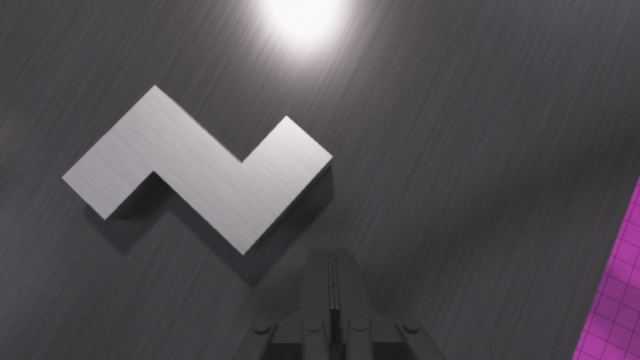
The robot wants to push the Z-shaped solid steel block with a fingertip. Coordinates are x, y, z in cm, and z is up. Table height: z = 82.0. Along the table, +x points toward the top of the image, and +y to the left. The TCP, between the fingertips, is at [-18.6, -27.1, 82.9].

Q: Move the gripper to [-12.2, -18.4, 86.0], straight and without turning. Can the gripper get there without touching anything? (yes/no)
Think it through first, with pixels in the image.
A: Path of the gripper's tip: [331, 270] to [92, 103]
Height above the table: 0.9 cm to 4.0 cm
After 2.5 cm, a finger hits the Z-shaped solid steel block at [260, 235].
Answer: no

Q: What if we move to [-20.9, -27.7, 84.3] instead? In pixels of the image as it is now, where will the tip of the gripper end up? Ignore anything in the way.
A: [348, 338]
